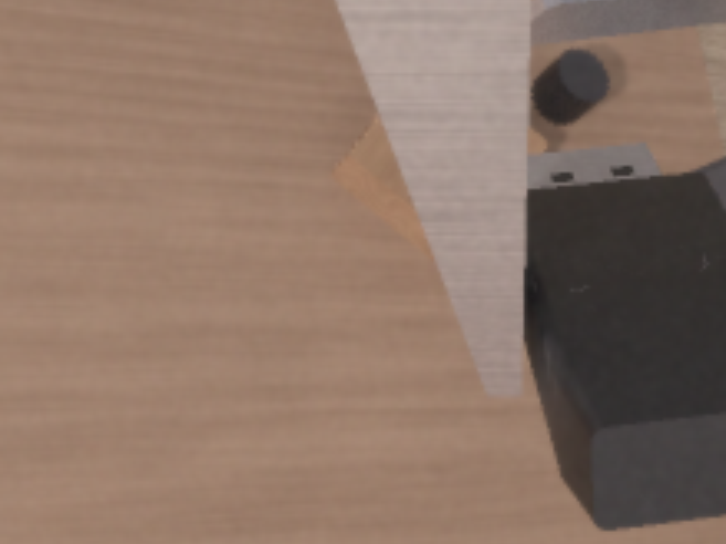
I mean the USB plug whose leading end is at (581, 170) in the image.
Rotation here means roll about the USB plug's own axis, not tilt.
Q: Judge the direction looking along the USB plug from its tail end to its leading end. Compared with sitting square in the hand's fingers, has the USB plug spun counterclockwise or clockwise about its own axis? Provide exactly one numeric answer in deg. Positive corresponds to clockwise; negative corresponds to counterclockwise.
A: -3
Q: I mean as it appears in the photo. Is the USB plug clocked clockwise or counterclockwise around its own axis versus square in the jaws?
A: counterclockwise
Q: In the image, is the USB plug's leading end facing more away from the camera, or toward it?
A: away
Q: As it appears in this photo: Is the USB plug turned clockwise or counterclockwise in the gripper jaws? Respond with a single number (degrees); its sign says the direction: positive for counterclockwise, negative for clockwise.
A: 3
